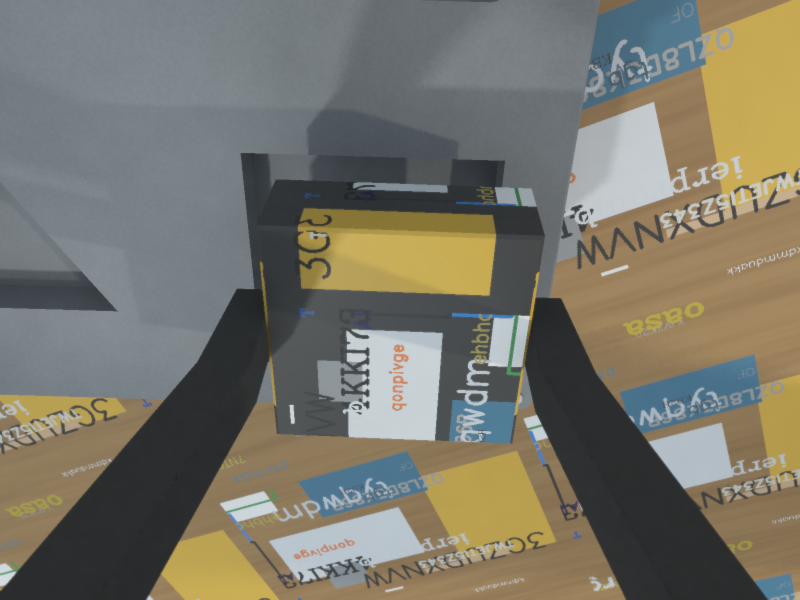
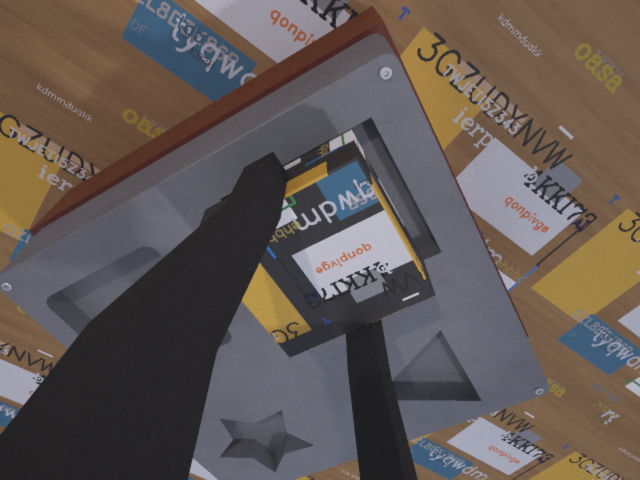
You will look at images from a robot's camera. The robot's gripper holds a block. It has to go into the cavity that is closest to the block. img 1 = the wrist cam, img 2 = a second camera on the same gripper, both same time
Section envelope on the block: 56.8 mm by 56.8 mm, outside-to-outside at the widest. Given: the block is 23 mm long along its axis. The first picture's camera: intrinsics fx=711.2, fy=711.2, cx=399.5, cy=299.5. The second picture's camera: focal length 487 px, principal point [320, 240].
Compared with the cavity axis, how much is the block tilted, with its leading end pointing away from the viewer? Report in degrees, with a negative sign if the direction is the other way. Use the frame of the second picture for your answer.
0
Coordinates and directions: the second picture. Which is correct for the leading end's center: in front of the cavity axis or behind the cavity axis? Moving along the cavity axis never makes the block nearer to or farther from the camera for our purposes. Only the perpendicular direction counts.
in front
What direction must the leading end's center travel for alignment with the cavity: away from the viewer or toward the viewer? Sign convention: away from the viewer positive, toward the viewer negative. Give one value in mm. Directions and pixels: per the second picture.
5.2
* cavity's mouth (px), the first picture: [372, 270]
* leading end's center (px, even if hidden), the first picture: [400, 289]
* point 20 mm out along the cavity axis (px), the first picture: [368, 313]
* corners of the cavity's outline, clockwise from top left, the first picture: [240, 152], [505, 160], [481, 368], [261, 361]
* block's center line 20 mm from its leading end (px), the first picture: [397, 338]
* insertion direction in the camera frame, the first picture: [0.01, -0.55, 0.84]
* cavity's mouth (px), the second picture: [334, 226]
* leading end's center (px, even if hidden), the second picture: [318, 233]
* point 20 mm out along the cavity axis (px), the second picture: [335, 255]
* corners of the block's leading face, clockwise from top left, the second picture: [208, 209], [350, 131], [420, 256], [292, 314]
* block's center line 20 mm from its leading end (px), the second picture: [318, 266]
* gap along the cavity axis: 13.7 mm
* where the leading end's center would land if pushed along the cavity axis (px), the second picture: [318, 215]
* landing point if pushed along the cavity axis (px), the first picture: [400, 261]
